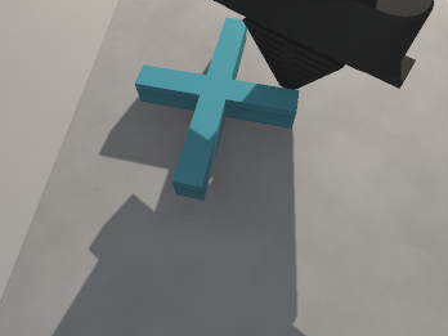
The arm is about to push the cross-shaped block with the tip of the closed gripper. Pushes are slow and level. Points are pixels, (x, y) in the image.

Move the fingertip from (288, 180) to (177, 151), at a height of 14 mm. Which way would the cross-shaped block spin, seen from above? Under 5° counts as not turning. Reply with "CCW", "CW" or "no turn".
CW

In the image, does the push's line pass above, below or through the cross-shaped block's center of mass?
Below it

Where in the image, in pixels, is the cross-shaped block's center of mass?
(216, 96)

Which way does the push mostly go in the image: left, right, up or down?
left
